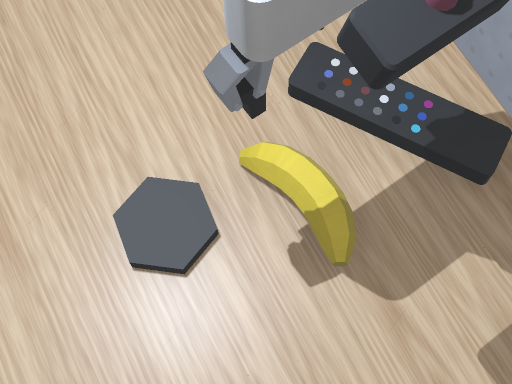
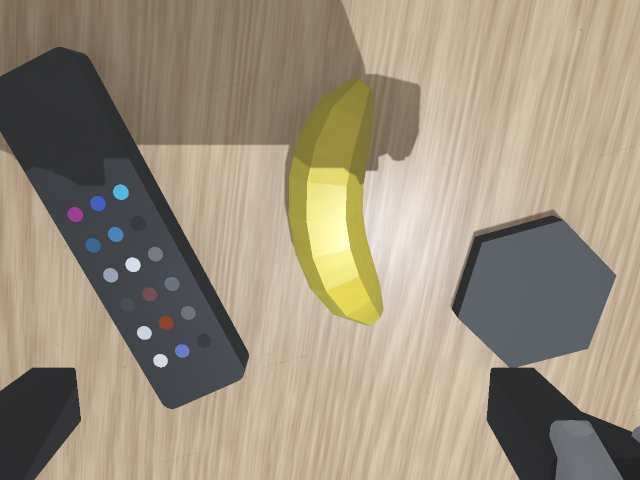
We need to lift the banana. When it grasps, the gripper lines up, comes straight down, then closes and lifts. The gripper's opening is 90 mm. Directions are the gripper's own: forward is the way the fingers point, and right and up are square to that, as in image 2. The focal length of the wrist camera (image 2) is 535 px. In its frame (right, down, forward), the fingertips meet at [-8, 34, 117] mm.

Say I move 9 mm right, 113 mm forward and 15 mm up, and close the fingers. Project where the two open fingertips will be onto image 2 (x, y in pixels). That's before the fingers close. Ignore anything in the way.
[215, 226] and [430, 226]

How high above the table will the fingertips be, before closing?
40 mm

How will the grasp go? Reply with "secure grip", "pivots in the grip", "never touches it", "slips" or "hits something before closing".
never touches it

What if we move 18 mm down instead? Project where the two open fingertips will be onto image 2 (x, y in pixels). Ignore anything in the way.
[86, 467] and [482, 467]

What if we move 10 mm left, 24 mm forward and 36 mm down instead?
[94, 469] and [418, 469]

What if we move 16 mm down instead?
[85, 459] and [483, 459]

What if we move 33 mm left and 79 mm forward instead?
[82, 284] and [330, 284]
